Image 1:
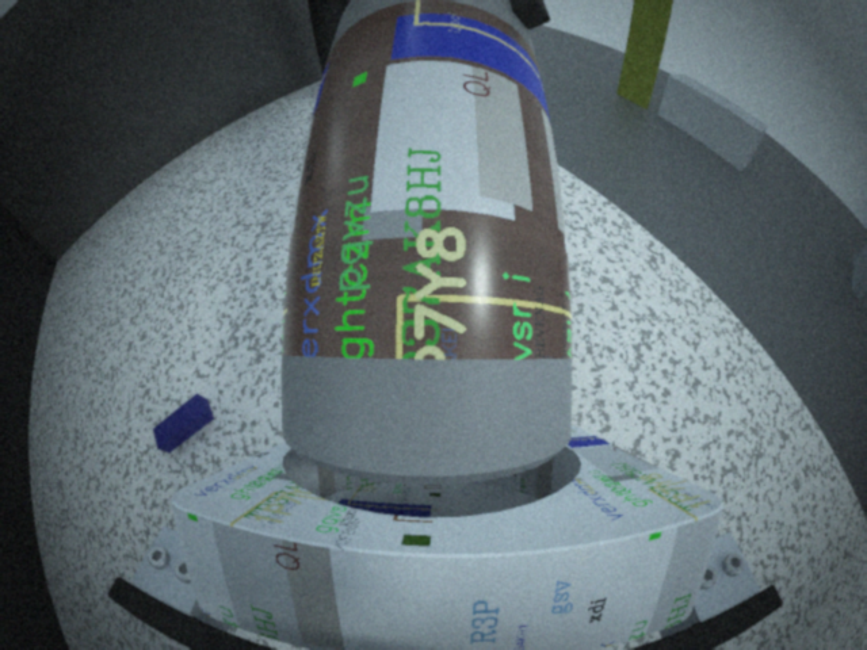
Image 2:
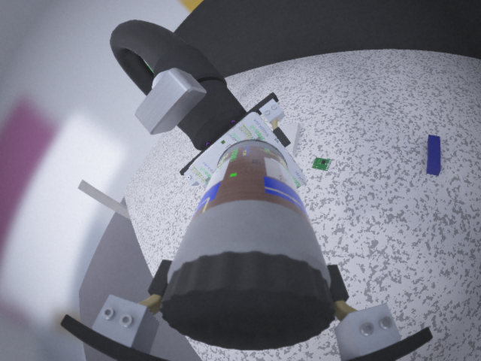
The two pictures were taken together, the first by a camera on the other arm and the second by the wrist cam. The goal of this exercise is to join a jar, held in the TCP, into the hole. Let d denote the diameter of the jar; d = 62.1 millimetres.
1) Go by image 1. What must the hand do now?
It's lined up and straight, so push it straight in.

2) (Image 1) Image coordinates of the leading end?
(426, 438)

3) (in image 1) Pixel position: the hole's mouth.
(431, 454)

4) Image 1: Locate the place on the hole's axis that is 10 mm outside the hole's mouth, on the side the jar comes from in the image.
(432, 411)

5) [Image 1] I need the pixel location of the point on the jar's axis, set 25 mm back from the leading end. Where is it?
(427, 327)

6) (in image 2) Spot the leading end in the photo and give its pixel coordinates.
(252, 174)

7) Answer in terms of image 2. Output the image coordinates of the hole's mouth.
(252, 174)

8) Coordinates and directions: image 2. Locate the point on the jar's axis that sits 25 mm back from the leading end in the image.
(251, 187)

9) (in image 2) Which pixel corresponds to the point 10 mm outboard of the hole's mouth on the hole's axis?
(252, 179)

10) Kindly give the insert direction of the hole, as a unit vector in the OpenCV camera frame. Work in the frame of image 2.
[0.05, -0.41, 0.91]

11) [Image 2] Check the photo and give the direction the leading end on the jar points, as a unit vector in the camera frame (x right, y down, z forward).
[0.05, -0.41, 0.91]

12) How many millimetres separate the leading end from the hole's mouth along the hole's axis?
4.0 mm

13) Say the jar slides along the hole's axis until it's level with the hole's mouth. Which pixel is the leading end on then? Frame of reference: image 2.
(252, 173)

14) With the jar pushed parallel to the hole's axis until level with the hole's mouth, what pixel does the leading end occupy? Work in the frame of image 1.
(426, 455)
